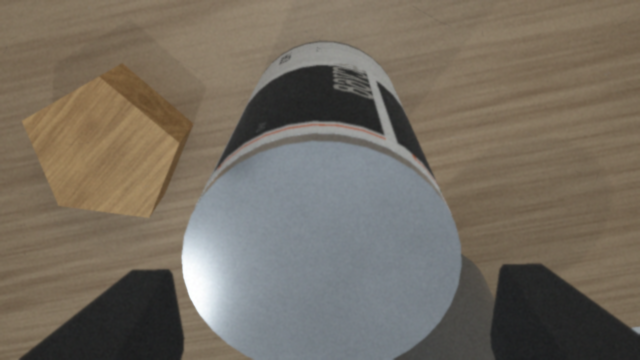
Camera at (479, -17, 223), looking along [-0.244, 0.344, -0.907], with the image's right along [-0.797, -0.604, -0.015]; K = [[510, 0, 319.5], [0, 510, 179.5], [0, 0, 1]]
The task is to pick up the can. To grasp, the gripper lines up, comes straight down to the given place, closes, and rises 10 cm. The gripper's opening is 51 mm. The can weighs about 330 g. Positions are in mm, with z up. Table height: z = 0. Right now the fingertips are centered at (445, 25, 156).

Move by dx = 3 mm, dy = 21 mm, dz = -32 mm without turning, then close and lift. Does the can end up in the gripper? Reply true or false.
false
